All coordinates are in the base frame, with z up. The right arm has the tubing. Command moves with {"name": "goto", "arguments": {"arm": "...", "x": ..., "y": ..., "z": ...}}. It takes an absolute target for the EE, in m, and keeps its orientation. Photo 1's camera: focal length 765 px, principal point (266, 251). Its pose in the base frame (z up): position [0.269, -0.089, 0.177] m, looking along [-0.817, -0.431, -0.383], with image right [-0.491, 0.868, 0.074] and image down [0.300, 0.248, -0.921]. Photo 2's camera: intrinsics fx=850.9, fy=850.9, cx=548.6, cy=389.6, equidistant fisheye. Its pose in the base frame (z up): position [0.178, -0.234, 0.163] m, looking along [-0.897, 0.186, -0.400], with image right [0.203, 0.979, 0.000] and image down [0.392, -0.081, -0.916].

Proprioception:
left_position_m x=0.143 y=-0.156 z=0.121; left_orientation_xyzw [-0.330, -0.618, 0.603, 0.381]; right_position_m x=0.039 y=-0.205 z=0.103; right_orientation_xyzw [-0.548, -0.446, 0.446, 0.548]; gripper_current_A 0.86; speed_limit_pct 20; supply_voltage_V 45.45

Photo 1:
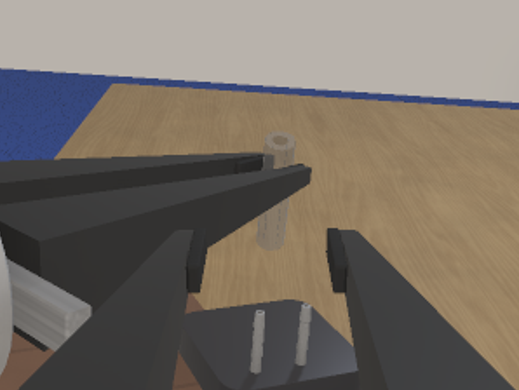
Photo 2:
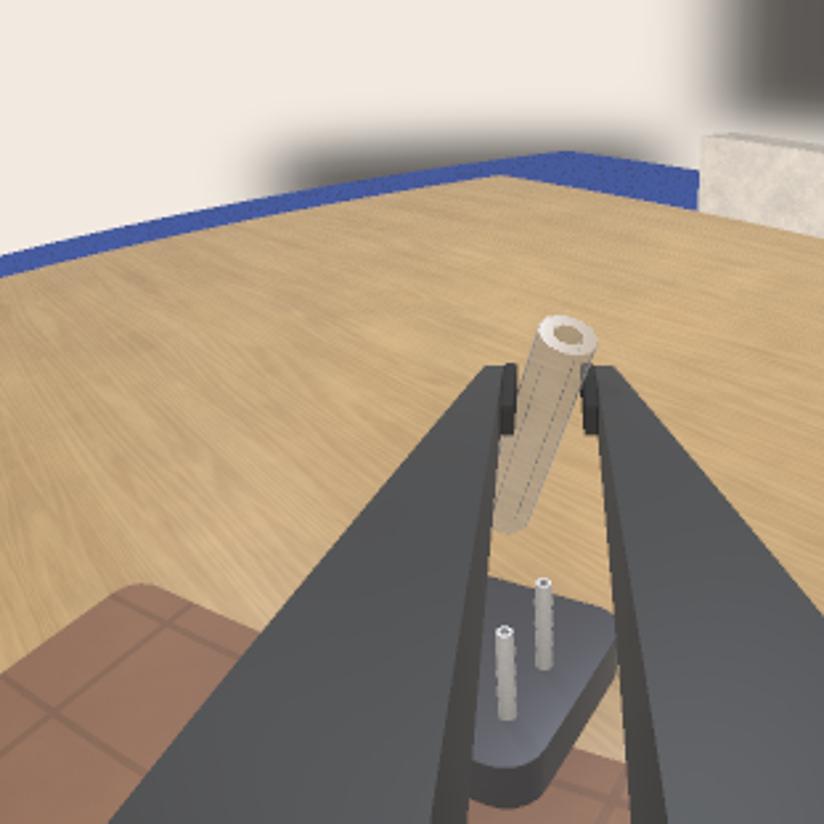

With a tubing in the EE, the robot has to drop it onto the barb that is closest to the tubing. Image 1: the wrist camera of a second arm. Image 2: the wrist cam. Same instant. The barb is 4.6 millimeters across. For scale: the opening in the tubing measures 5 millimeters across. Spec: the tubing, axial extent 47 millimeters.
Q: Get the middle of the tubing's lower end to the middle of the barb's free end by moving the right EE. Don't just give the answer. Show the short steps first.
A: Now at x=0.039 y=-0.205 z=0.103
Move by x=0.001 y=-0.001 z=-0.030
x: 0.039 + 0.001 = 0.040
y: -0.205 - 0.001 = -0.206
z: 0.103 - 0.030 = 0.073
Answer: {"name": "goto", "arguments": {"arm": "right", "x": 0.040, "y": -0.206, "z": 0.073}}

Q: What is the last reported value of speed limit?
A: 20%
